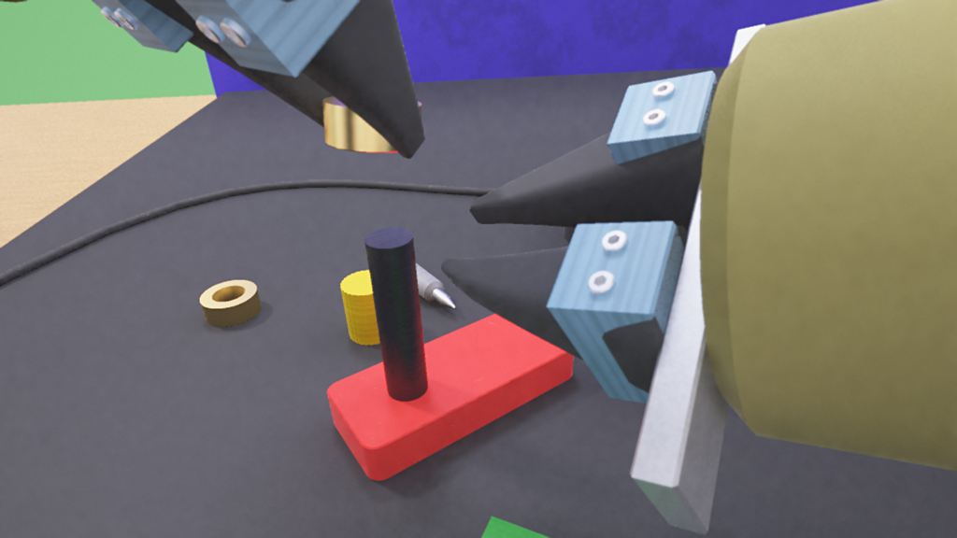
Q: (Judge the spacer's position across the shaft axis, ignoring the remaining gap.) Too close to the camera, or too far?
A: Too close.

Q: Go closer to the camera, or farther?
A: Farther.

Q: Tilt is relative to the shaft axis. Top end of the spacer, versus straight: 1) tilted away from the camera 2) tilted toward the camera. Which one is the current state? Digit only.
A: 1

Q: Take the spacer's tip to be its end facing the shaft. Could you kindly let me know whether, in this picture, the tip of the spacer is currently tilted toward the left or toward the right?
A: The tip is tilted toward the left.

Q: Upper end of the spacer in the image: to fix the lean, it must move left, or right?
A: left

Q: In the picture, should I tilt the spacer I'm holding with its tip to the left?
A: No

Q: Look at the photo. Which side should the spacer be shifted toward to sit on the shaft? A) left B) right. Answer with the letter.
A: B
